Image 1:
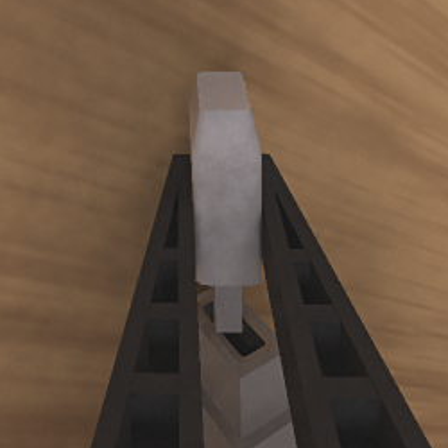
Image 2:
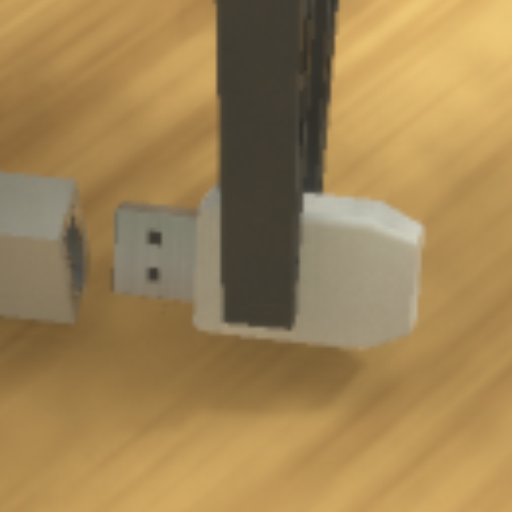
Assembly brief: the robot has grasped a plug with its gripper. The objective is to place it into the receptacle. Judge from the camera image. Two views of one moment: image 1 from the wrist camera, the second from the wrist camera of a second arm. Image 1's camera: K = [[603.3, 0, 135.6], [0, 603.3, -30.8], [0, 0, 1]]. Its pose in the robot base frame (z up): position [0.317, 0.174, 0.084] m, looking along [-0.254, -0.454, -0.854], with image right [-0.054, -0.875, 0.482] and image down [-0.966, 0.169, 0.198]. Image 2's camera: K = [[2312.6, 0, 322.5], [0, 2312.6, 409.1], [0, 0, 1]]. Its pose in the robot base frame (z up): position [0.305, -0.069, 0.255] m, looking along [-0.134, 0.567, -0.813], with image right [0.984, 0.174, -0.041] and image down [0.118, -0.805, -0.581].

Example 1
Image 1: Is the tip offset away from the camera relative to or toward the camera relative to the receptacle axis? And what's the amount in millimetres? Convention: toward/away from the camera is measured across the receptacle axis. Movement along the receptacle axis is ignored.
Toward, 1.2 mm
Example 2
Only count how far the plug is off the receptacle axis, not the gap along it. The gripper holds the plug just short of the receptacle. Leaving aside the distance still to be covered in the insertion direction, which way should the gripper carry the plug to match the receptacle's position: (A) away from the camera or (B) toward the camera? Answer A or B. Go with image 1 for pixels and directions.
A
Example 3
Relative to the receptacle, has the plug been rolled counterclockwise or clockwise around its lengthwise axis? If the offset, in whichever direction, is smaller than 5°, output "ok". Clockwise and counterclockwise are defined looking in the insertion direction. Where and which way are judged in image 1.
Clockwise
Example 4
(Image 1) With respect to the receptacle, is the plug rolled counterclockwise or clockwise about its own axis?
Clockwise
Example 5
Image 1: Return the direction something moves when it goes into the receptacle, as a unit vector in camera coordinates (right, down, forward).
[0.05, 0.97, 0.25]
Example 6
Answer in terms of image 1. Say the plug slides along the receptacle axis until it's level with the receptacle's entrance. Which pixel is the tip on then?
[226, 330]
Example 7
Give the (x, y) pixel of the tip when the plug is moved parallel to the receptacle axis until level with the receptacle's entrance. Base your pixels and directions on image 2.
[77, 242]
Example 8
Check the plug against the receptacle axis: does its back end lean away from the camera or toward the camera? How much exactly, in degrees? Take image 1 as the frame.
0°
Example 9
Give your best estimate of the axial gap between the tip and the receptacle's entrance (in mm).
5.5 mm
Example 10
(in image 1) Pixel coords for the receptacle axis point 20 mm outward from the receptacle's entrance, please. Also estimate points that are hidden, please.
[230, 229]
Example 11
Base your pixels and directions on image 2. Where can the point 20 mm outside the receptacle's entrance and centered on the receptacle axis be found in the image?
[219, 269]
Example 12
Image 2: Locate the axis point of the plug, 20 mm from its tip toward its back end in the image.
[261, 263]
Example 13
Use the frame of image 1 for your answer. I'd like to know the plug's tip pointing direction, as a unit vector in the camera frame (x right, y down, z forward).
[0.05, 0.97, 0.25]
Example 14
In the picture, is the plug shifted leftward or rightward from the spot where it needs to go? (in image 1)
It's shifted leftward.
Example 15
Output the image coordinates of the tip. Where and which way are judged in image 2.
[117, 247]
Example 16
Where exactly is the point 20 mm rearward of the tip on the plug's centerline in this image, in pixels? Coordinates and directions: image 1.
[224, 205]
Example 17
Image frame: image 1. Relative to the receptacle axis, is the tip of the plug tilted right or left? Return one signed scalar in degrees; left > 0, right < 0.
0
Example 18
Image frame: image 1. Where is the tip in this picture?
[226, 304]
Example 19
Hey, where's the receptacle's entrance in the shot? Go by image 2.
[75, 253]
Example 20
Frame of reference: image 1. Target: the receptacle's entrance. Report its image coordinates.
[232, 325]
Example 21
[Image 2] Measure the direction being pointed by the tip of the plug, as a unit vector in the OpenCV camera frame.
[-0.98, -0.12, 0.13]
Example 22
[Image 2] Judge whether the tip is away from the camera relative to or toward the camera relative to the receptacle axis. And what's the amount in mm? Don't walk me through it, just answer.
Away, 0.6 mm
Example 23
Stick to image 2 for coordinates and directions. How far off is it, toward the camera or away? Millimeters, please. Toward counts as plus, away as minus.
-0.6 mm
